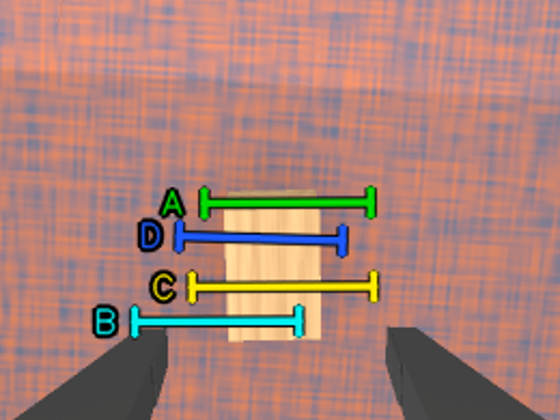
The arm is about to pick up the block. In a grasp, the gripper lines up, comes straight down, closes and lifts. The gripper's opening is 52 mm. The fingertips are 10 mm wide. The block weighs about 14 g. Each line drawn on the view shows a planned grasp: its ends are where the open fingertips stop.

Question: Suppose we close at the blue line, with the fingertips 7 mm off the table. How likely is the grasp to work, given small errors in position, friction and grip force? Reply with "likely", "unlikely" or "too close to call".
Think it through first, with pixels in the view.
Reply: Open fingertips: [179, 236] and [342, 240]
Way in: clear.
The fingers overlap it by 12 mm from their tips.
Width at the pads: 28 mm
Once gripped, the pads press on it head-on.
Weight: about 14 g
Center of mass: [273, 262], 7 mm horizontally from the middle of where it's gripped
The pads can hold that.
Answer: likely
